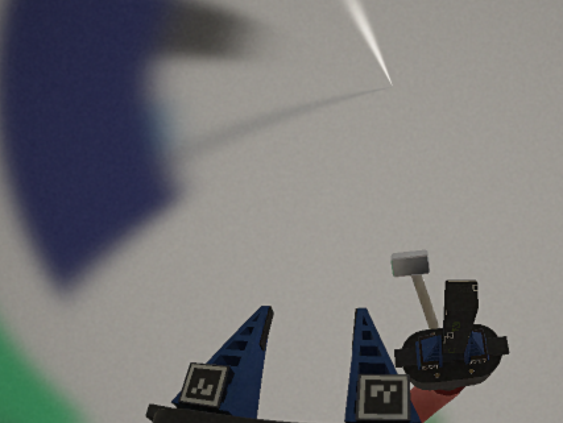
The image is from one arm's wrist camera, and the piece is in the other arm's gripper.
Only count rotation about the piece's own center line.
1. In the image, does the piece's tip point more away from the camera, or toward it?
toward

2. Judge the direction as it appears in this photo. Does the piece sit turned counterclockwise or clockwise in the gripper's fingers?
clockwise
